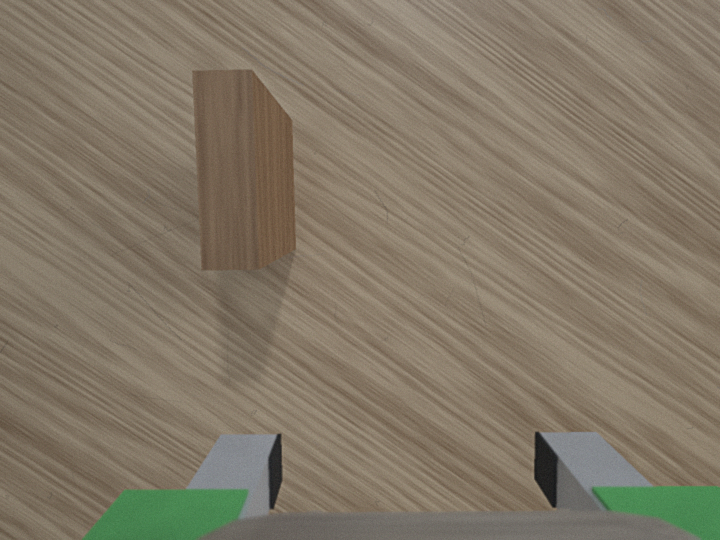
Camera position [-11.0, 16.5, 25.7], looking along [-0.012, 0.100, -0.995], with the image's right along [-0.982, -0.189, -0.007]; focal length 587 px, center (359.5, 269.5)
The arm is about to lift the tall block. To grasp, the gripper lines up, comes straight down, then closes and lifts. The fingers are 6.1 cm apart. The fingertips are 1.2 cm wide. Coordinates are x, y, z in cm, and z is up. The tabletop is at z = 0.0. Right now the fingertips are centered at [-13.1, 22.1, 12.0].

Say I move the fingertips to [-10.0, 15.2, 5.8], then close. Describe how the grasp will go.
A finger hits the tall block on the way in.

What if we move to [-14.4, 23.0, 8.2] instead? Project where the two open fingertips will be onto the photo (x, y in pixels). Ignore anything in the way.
[333, 440] and [530, 438]

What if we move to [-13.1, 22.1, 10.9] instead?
[285, 437] and [520, 436]

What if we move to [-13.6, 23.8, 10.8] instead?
[294, 502] and [524, 500]

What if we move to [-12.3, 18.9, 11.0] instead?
[276, 315] and [517, 312]

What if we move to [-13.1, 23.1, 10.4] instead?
[283, 466] and [509, 465]

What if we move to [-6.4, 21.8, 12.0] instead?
[10, 391] and [263, 389]

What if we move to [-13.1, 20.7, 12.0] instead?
[292, 401] and [546, 399]
